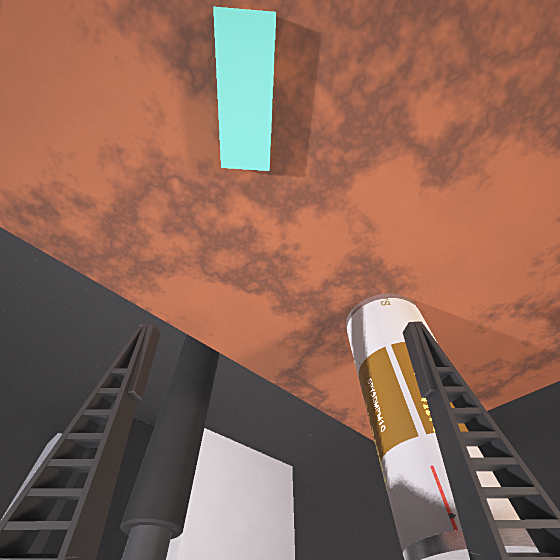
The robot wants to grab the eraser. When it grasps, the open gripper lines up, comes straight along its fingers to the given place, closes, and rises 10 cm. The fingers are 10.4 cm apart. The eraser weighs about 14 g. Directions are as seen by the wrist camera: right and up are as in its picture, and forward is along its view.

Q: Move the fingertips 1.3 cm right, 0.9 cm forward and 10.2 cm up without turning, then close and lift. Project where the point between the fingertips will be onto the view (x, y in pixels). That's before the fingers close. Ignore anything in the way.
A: (311, 97)

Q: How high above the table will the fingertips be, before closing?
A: 0.6 cm

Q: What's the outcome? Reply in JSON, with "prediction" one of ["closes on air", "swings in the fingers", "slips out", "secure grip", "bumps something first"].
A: {"prediction": "secure grip"}
